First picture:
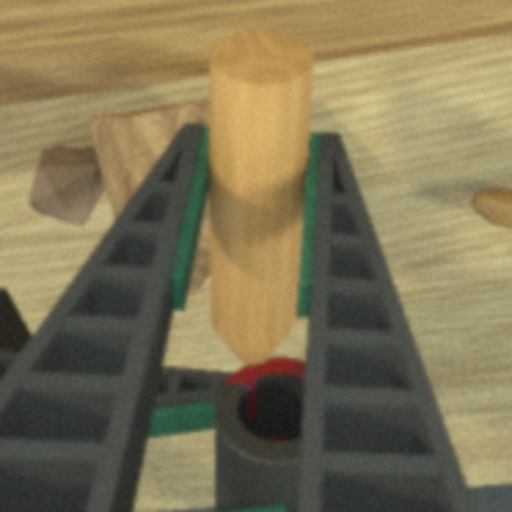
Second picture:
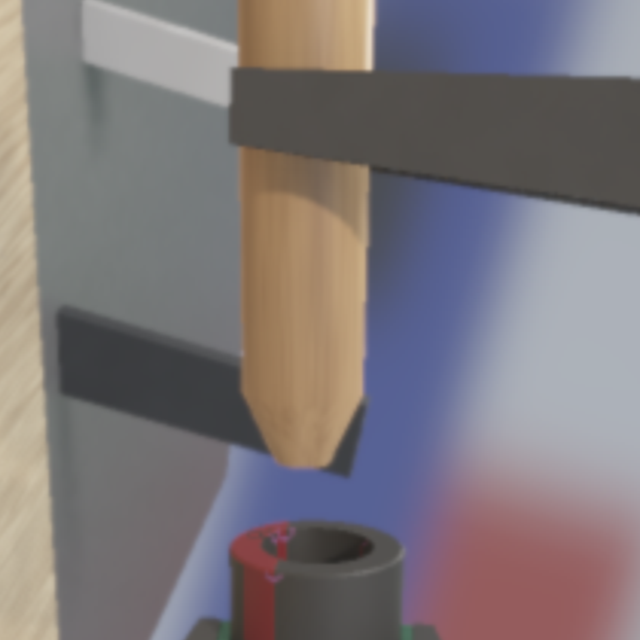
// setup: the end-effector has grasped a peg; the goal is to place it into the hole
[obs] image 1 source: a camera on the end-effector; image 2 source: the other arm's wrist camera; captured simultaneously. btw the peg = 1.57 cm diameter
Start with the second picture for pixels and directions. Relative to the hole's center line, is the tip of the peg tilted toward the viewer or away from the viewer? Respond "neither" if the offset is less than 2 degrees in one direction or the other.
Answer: neither
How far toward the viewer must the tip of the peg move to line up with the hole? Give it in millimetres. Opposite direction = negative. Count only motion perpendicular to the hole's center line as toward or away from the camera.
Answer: -5.5
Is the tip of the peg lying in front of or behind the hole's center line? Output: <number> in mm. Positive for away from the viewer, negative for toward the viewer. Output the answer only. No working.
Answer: -5.5
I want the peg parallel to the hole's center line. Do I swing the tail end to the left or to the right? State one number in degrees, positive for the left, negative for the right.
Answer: 0
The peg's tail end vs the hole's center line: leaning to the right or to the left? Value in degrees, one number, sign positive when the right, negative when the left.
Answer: 0
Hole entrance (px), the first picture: (279, 406)
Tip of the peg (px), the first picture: (253, 349)
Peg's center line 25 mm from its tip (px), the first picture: (255, 251)
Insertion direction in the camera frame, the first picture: [-0.10, 0.83, 0.55]
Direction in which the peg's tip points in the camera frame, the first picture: [-0.10, 0.83, 0.55]
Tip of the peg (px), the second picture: (302, 461)
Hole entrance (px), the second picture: (317, 545)
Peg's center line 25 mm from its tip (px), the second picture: (303, 269)
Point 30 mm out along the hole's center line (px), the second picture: (320, 334)
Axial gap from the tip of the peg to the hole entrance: 13.7 mm
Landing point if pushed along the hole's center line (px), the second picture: (301, 557)
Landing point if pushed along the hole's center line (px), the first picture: (251, 396)
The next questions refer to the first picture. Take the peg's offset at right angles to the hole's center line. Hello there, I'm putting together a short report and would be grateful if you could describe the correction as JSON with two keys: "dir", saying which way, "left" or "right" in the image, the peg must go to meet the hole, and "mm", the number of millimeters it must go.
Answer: {"dir": "right", "mm": 5.5}
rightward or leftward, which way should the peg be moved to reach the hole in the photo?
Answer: rightward
